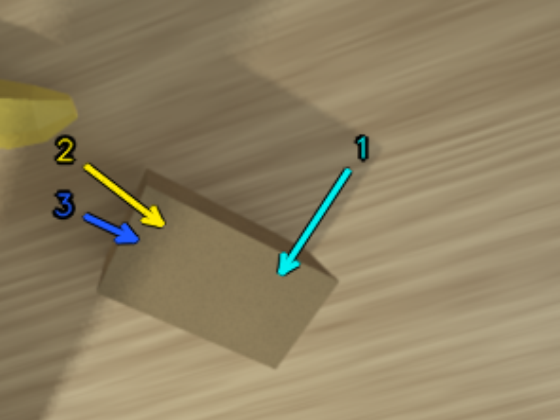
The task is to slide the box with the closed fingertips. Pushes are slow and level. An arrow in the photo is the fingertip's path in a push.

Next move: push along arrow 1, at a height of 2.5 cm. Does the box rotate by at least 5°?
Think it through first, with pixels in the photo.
The push goes from [347, 171] to [281, 272].
In the photo, it goes mostly down.
The center of mass is at [210, 267].
The push's line passes right of the center of mass.
Pushing down, right of the center of mass, turns it clockwise.
Answer: Yes
